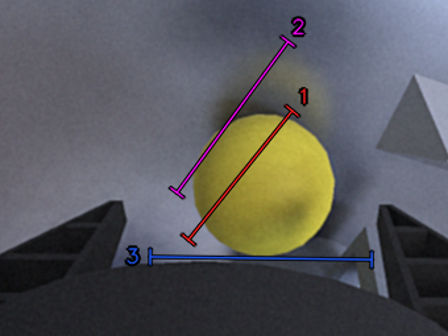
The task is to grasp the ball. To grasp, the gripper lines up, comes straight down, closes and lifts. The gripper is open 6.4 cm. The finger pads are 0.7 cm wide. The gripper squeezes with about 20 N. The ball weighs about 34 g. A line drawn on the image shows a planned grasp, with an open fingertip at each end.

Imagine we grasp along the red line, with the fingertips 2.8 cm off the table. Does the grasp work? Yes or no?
Yes
